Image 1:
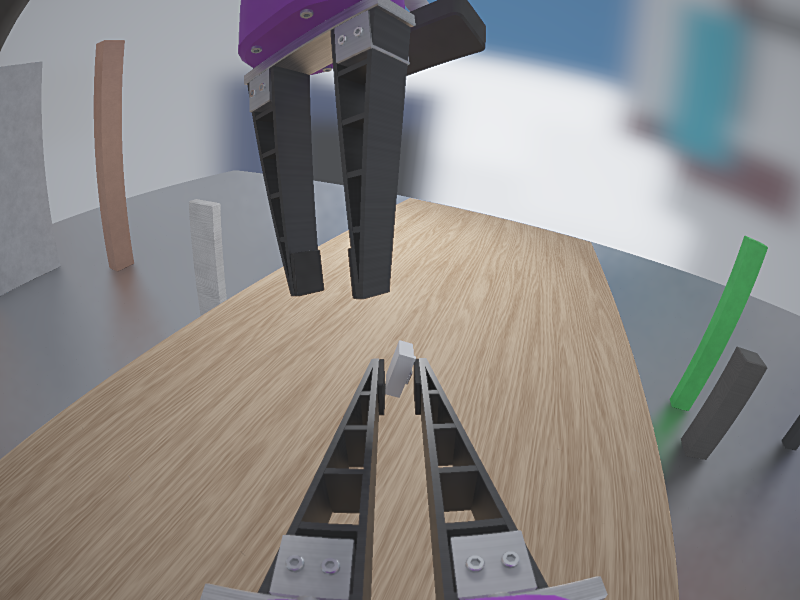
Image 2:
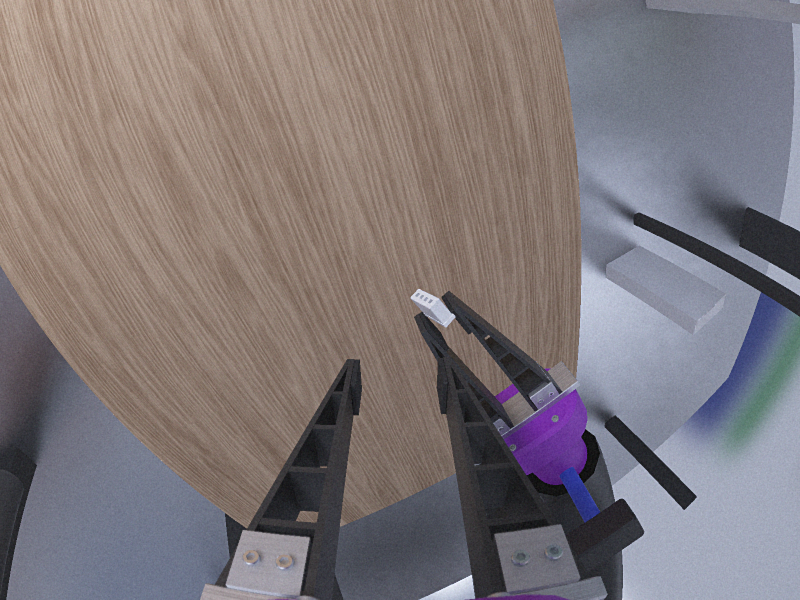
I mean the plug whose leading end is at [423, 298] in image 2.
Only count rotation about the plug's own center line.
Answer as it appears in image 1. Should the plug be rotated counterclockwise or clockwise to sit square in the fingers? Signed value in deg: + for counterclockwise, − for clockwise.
19
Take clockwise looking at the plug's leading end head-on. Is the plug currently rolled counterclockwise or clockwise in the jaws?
Counterclockwise
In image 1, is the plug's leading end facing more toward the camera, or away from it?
Away
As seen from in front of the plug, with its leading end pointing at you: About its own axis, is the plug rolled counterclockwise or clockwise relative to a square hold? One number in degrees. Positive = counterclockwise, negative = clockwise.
19
